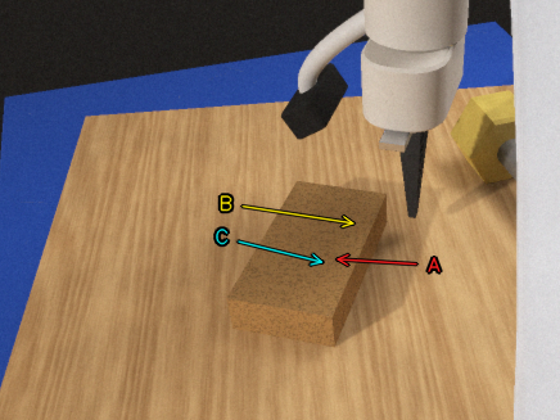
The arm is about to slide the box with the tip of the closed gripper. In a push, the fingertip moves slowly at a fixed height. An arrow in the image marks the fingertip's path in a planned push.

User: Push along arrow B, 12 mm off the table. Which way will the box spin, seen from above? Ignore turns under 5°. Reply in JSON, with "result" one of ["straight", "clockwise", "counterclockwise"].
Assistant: {"result": "clockwise"}
